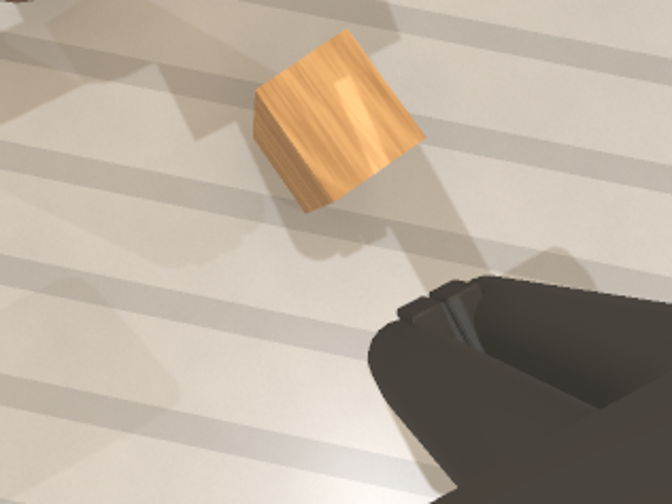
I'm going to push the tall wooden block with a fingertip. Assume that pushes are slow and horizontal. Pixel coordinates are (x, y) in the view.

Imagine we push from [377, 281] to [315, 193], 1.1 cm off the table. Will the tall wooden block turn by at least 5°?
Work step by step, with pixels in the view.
In the view, it goes mostly up.
The center of mass is at [322, 137]. Projected to the push's height, it's at [313, 148].
The push's line passes left of the center of mass.
Pushing up, left of the center of mass, turns it clockwise.
Answer: Yes
